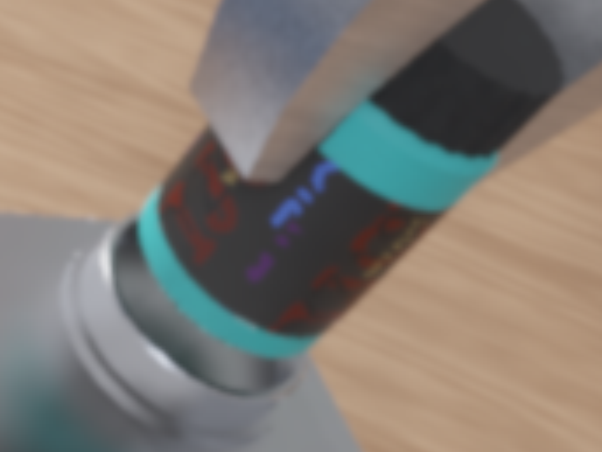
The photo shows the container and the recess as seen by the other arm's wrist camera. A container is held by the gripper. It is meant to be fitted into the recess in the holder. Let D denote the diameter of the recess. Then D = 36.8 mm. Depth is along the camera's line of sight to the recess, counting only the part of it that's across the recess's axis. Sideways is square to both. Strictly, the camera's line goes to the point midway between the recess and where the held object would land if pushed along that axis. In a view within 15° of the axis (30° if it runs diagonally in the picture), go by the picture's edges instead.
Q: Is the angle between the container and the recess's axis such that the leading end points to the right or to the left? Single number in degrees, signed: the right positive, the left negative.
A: 0
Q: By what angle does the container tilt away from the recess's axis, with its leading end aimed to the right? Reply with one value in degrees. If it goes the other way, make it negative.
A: 0
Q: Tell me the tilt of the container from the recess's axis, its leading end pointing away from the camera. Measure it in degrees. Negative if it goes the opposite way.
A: 0
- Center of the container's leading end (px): (227, 275)
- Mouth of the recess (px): (210, 299)
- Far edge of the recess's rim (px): (250, 253)
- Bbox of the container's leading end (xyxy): [144, 202, 306, 353]
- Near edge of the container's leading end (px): (189, 318)
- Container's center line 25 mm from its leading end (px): (319, 172)
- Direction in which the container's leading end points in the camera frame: [-0.50, 0.61, 0.62]
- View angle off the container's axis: 56 deg
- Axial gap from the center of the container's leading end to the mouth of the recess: 6 mm
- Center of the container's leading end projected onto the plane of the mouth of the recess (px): (209, 296)
